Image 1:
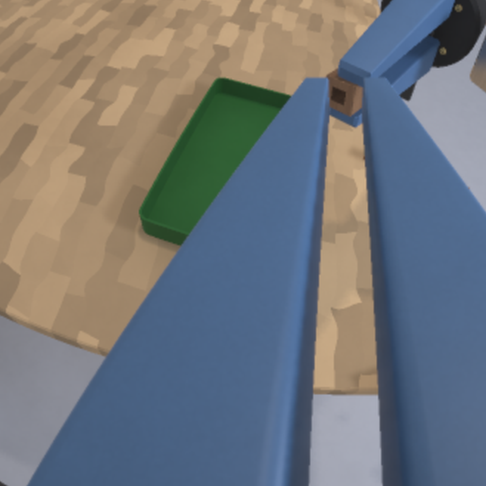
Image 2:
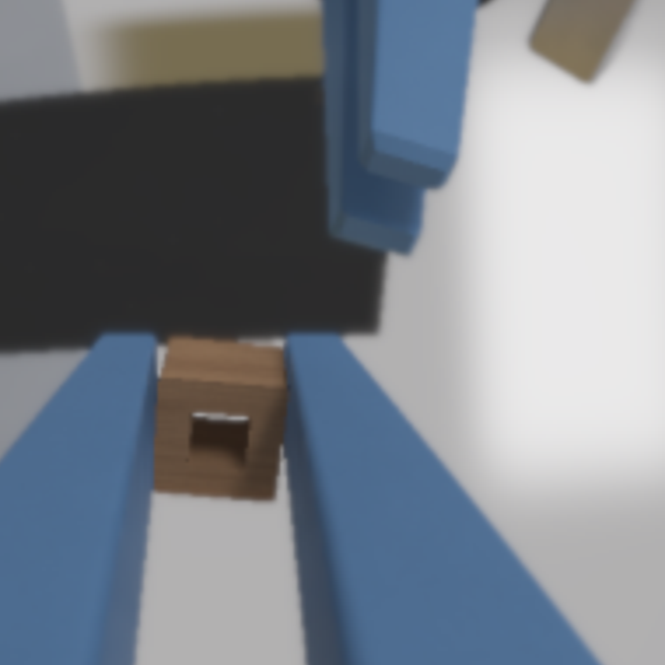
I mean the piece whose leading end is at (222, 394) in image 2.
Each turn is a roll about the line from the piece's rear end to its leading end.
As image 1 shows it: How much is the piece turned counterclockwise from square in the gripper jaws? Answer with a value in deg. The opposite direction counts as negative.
+4.5
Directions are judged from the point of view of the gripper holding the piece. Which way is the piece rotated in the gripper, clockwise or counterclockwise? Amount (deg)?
Clockwise, 4.5 degrees
